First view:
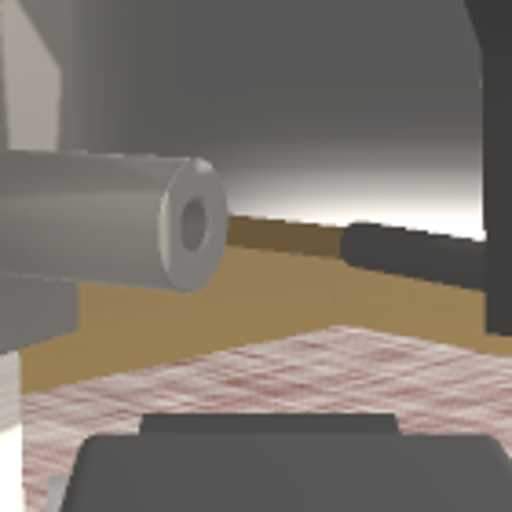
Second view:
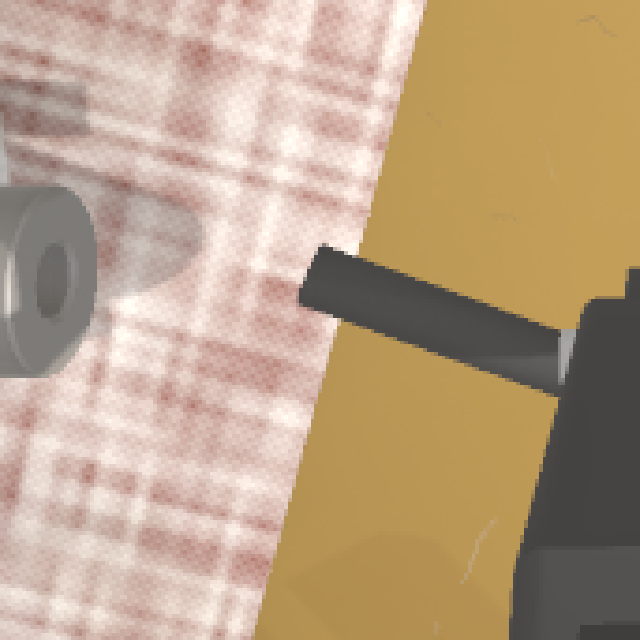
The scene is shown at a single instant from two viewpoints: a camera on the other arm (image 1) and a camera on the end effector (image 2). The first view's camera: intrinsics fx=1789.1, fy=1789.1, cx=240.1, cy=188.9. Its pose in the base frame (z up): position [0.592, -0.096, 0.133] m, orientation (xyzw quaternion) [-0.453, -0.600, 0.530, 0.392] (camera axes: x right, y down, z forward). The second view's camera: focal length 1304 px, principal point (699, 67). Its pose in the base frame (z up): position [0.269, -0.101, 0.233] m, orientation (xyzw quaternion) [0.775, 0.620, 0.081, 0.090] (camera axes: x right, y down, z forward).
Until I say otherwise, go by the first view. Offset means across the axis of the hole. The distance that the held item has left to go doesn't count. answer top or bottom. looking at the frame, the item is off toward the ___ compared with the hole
bottom
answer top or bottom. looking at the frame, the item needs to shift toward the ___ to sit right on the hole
top
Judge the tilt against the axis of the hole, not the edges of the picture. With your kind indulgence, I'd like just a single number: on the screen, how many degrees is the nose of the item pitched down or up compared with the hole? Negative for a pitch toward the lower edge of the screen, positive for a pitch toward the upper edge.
+4°
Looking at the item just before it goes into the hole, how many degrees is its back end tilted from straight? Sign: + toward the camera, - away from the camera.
+22°
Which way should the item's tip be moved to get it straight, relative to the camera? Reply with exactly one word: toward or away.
toward
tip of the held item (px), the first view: (357, 244)
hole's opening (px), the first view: (196, 225)
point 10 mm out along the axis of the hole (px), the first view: (248, 229)
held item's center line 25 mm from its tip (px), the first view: (472, 264)
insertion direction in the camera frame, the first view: [-0.87, -0.05, 0.48]
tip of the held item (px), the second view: (310, 273)
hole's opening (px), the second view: (57, 280)
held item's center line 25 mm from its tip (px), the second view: (507, 345)
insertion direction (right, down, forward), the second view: [-1.00, 0.00, -0.01]
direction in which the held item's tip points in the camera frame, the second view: [-0.93, -0.36, -0.10]
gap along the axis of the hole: 29 mm
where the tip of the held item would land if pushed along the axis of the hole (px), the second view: (61, 273)
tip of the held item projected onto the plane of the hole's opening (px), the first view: (197, 231)
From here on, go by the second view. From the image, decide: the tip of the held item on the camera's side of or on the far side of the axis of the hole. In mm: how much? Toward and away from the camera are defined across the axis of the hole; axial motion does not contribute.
far side, 1 mm
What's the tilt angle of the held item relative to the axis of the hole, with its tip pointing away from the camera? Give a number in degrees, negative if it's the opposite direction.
-9
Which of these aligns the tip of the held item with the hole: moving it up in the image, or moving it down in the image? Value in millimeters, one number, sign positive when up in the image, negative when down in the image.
-1
